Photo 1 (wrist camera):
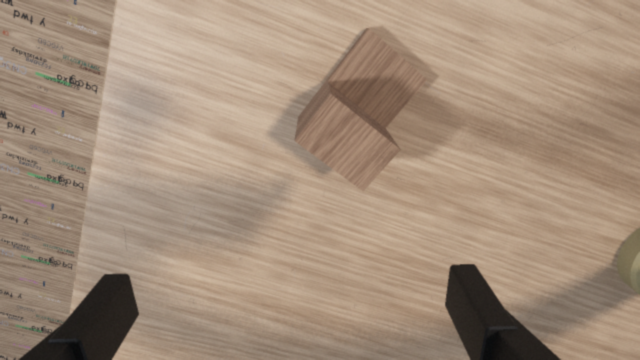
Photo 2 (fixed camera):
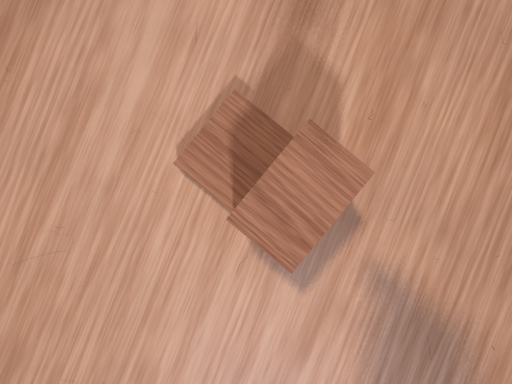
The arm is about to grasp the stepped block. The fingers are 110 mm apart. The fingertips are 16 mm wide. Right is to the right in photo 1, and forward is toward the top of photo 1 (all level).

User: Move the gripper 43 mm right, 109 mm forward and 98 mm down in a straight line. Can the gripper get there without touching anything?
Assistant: Yes
